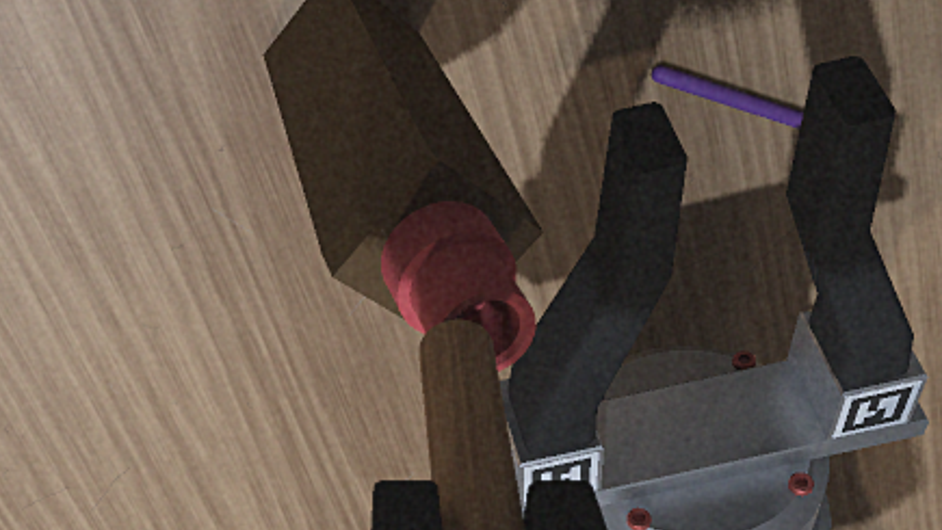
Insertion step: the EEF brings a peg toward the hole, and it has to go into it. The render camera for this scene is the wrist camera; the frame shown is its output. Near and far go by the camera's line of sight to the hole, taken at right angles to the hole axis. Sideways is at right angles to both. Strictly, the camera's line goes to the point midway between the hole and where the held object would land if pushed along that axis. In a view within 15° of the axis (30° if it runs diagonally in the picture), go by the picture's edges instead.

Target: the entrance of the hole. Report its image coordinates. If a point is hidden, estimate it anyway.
(486, 334)
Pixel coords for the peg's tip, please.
(455, 344)
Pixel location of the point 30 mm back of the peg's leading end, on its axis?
(473, 477)
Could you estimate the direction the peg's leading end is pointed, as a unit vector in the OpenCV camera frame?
[0.02, -0.61, 0.79]
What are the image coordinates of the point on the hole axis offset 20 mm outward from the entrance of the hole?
(534, 415)
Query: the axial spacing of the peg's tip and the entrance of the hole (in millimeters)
1 mm
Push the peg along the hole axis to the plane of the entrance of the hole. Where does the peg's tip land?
(452, 340)
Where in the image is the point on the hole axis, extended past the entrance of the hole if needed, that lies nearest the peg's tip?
(488, 339)
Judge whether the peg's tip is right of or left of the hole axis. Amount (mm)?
Left, 5 mm
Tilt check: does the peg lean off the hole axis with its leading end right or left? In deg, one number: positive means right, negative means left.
12
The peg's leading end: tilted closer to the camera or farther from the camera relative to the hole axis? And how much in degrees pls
Farther, 7°
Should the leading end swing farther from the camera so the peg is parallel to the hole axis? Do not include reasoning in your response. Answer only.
No
